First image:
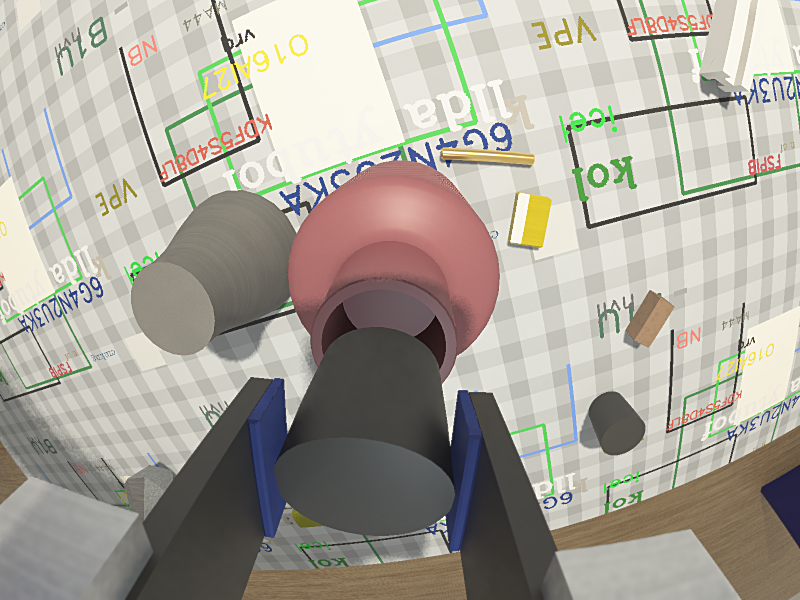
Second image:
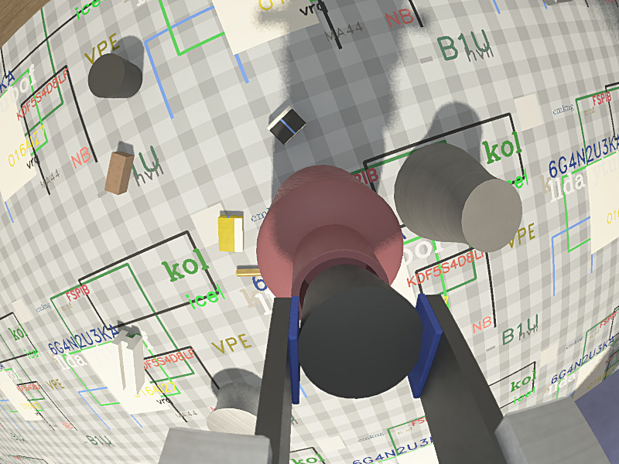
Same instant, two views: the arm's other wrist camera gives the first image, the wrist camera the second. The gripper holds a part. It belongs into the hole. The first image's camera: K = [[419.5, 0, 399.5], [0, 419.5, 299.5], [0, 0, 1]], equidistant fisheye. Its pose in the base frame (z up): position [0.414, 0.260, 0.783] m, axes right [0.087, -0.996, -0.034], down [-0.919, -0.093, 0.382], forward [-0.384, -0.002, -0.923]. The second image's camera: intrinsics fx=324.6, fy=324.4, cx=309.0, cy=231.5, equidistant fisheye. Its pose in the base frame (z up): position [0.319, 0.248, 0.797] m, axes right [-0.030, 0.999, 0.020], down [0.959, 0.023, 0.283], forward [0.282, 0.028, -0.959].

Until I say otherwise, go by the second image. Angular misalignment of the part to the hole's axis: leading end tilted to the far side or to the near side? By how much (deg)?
Far side, 8.1°
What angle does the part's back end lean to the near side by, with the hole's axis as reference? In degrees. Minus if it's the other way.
8.1
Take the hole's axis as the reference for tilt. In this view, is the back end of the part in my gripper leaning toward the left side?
No
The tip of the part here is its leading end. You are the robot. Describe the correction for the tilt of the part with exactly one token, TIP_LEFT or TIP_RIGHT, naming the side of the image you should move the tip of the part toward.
TIP_RIGHT
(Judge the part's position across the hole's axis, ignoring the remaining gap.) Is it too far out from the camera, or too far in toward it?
Too far in toward the camera, 2.0 mm.
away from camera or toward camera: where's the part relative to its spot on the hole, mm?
toward camera, 2.0 mm
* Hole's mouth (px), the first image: [383, 348]
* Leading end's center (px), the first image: [380, 375]
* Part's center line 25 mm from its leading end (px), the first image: [365, 474]
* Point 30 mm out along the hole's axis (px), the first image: [370, 437]
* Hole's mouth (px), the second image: [341, 296]
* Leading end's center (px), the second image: [344, 303]
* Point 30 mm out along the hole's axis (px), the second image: [354, 351]
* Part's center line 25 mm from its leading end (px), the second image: [359, 339]
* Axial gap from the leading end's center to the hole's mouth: 8.1 mm
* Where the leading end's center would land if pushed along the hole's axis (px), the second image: [341, 291]
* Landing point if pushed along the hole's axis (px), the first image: [382, 356]
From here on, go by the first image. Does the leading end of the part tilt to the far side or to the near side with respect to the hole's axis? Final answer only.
Near side
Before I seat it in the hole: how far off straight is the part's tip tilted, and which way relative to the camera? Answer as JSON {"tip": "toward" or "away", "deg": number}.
{"tip": "toward", "deg": 8.7}
